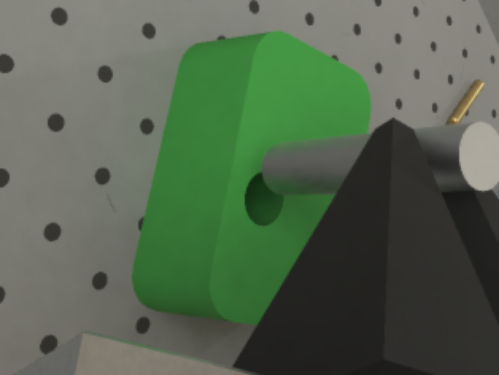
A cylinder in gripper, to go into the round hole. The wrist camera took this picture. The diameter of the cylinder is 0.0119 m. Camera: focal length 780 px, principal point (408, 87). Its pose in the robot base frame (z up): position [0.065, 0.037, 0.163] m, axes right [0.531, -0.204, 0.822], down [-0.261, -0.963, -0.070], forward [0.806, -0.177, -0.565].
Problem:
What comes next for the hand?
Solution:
Swing the cylinder's back end 11.3° away from the camera, pivoting on its tip. Move the cylinder 6.9 mm down in the image and 5.9 mm away from the camera. Then push it straight in.

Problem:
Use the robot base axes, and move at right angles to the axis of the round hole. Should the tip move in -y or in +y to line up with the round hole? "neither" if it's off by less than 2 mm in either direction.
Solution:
-y

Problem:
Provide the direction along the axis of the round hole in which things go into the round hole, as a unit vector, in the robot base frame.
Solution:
[0.00, 0.00, -1.00]

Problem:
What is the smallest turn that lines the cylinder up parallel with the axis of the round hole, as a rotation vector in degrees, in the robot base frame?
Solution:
[5, 10, 0]

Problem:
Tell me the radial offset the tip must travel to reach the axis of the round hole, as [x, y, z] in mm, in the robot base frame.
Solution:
[3.0, -8.6, 0.0]
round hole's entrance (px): (264, 198)
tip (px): (284, 168)
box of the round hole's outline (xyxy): [244, 171, 283, 226]
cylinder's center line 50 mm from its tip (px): (445, 158)
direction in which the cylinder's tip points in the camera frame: [-0.69, 0.11, 0.71]
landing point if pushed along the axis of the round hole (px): (247, 169)
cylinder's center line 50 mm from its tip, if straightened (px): (477, 165)
